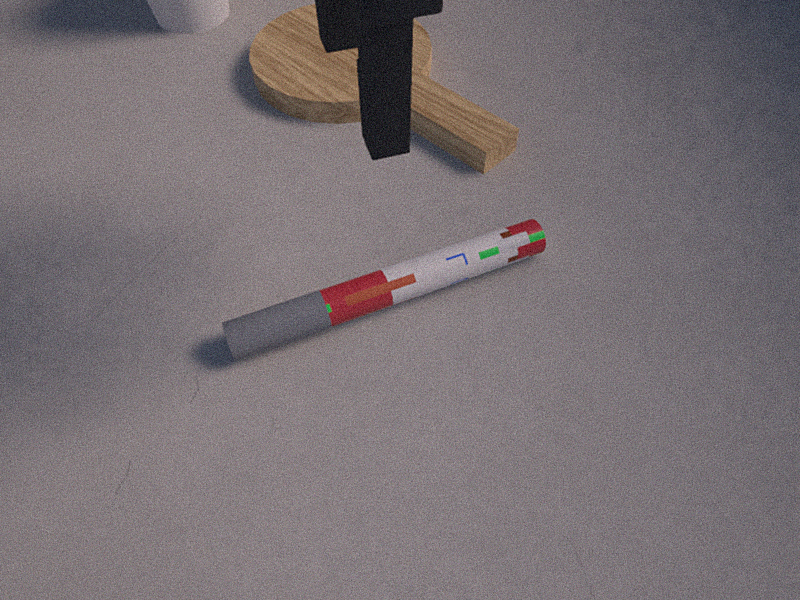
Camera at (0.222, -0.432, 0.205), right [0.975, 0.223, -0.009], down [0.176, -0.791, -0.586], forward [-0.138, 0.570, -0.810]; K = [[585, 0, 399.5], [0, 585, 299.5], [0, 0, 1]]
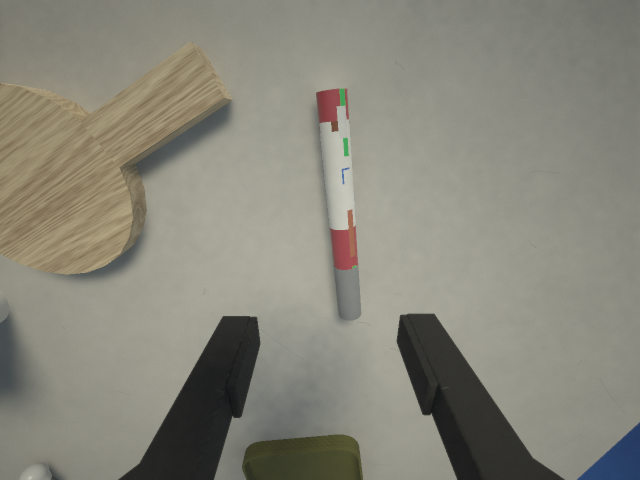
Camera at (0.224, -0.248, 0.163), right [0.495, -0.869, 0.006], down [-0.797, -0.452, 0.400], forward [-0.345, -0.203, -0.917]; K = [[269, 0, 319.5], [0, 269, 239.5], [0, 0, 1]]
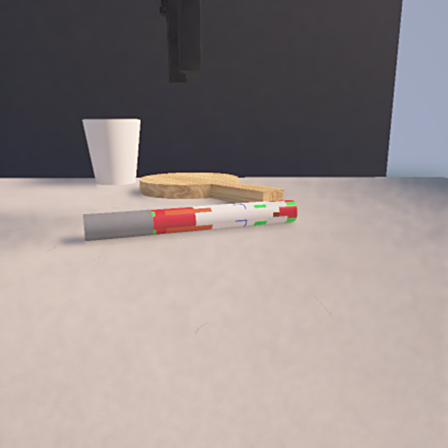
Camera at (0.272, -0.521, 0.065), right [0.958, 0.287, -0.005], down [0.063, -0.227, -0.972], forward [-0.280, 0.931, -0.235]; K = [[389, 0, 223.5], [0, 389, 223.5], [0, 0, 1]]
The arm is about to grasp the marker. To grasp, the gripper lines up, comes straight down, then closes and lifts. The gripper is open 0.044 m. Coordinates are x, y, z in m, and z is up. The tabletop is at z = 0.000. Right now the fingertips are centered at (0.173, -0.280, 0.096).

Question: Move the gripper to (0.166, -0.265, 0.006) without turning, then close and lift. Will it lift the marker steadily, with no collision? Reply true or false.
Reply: false

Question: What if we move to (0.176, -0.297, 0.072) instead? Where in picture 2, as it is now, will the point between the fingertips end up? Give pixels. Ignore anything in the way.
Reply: (365, 298)
